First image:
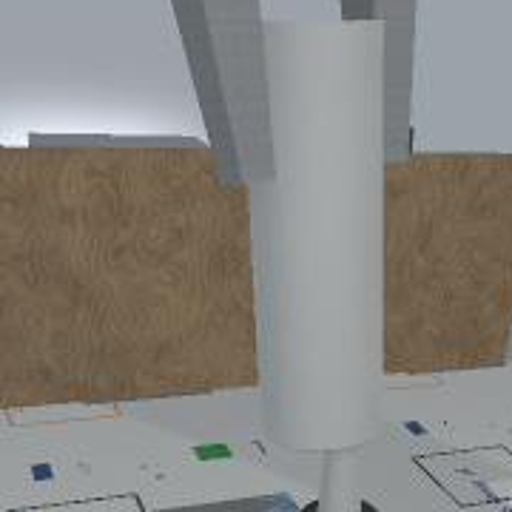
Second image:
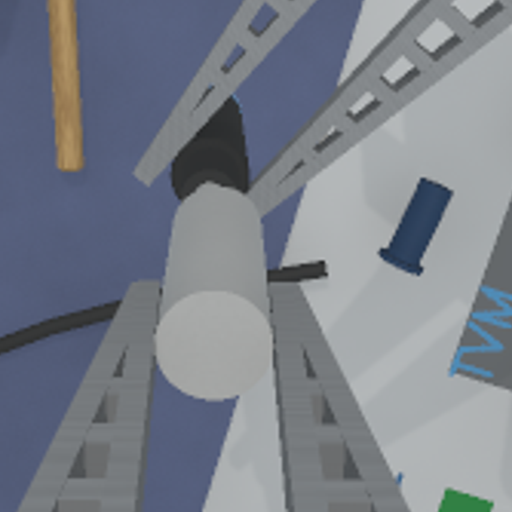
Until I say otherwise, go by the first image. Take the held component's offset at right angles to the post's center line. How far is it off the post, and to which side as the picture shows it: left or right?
2.2 mm to the left

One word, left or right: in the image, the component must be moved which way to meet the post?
right

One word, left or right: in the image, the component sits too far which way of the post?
left

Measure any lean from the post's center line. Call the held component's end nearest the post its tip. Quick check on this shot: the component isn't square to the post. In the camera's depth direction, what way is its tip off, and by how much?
Toward the camera, 3°
